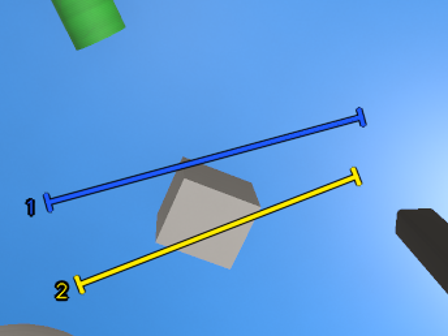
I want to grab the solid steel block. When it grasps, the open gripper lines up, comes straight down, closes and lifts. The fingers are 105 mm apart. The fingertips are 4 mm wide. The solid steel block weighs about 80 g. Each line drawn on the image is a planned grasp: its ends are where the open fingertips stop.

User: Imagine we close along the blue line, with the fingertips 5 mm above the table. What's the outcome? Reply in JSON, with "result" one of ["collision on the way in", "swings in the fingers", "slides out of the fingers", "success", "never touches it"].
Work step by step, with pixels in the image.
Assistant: Open fingertips: [48, 202] and [361, 117]
Way in: clear.
The fingers overlap it by 13 mm from their tips.
They meet a corner or a slope.
That's too steep for friction to hold.
Answer: {"result": "slides out of the fingers"}
